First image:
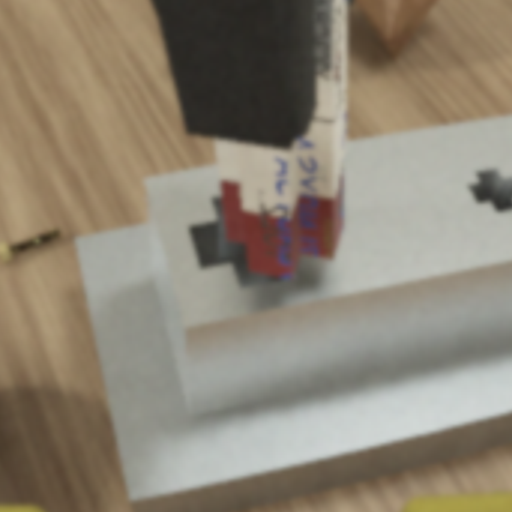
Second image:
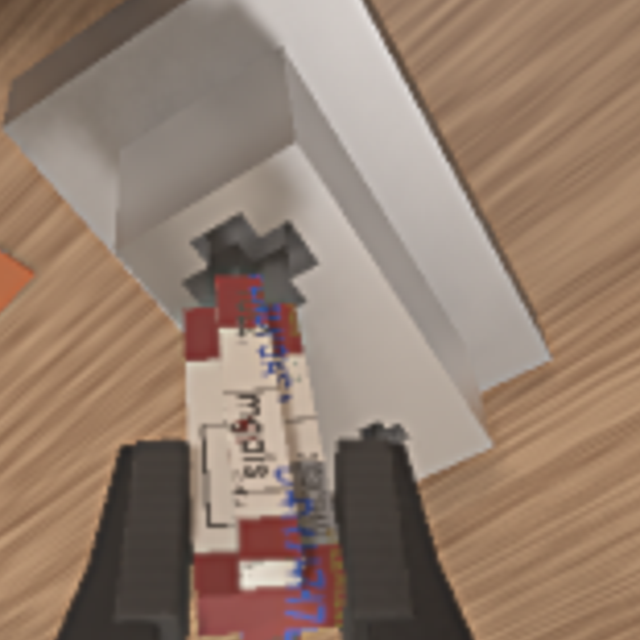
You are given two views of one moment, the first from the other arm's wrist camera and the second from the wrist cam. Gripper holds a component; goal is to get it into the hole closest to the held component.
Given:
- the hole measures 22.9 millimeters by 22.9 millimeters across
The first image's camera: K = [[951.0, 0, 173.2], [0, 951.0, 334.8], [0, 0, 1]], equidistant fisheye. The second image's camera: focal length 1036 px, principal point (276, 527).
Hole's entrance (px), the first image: (252, 235)
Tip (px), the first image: (285, 234)
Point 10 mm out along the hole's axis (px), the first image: (253, 201)
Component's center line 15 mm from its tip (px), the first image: (282, 175)
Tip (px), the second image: (239, 325)
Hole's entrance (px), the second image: (250, 273)
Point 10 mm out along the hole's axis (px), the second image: (253, 308)
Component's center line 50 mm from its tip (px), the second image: (261, 518)
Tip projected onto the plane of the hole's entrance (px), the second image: (238, 304)
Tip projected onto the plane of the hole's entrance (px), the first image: (283, 253)
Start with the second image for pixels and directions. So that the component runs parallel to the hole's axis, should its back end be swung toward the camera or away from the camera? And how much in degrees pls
Away, 5 deg
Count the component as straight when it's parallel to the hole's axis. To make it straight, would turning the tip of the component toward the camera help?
Yes
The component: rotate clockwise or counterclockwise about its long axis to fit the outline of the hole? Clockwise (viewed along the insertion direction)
Counterclockwise
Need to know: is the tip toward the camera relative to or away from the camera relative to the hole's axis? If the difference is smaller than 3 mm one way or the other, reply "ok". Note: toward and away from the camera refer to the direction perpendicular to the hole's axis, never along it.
Away
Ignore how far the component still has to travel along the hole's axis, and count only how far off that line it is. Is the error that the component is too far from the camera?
Yes
